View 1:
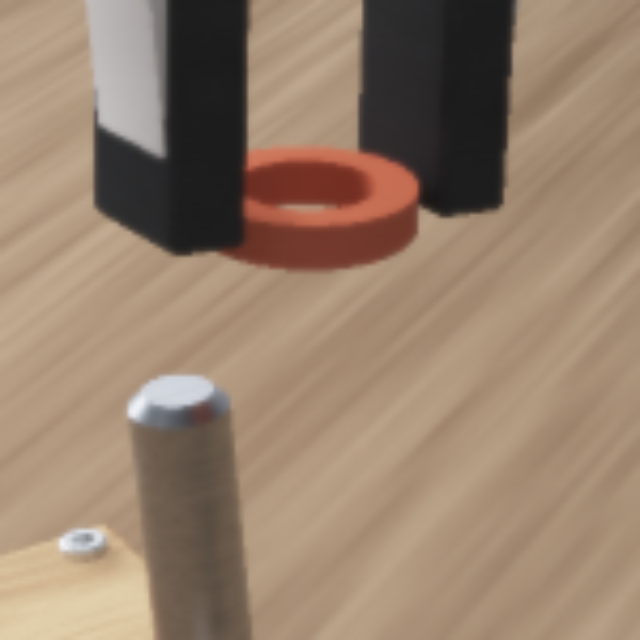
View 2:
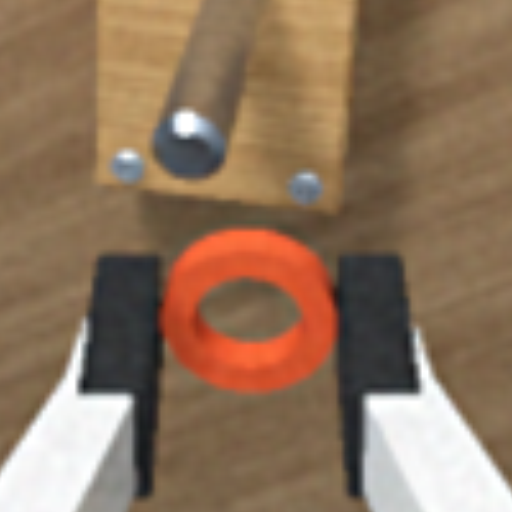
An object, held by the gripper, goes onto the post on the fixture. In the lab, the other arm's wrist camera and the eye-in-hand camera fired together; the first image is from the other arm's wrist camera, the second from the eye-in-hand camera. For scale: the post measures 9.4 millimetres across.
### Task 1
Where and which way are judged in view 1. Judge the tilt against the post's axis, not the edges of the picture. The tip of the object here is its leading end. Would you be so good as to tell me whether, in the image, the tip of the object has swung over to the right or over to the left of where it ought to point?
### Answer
It has swung 4° over to the left.

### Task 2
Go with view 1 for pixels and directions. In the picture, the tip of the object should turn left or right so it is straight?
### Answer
right

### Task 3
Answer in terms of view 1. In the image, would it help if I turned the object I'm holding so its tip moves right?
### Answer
Yes

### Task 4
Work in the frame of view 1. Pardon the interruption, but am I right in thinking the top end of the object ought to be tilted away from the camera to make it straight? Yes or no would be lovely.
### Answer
No

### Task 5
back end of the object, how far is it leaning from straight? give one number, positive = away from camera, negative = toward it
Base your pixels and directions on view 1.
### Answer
+2°

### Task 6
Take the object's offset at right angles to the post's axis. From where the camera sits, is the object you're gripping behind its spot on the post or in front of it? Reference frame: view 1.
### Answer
In front

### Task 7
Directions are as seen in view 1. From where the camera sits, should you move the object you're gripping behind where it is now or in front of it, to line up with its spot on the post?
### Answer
Behind

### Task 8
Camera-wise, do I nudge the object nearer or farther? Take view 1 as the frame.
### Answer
farther

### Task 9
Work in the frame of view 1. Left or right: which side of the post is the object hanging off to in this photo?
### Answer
right

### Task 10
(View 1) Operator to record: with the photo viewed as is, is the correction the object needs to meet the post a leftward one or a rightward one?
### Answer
Leftward
